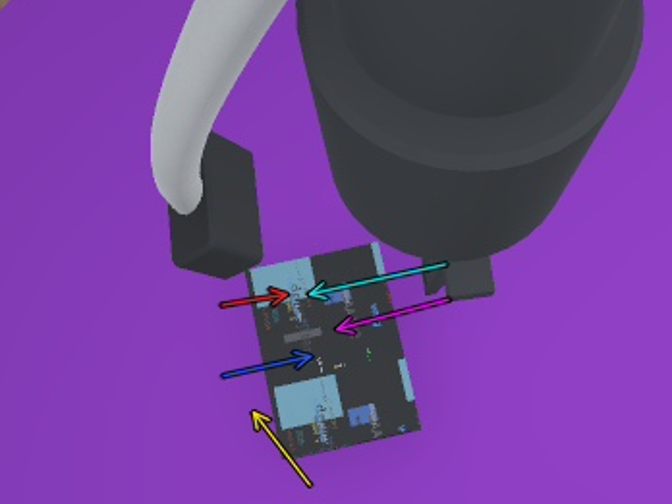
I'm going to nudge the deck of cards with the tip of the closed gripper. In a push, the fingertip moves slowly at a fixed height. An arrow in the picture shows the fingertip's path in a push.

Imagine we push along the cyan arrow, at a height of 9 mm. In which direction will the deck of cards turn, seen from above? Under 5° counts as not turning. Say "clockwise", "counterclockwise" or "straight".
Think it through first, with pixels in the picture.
The push goes from [445, 264] to [309, 294].
In the picture, it goes mostly left.
The center of mass is at [333, 351].
The push's line passes above the center of mass.
Pushing left, above the center of mass, turns it counterclockwise.
Answer: counterclockwise
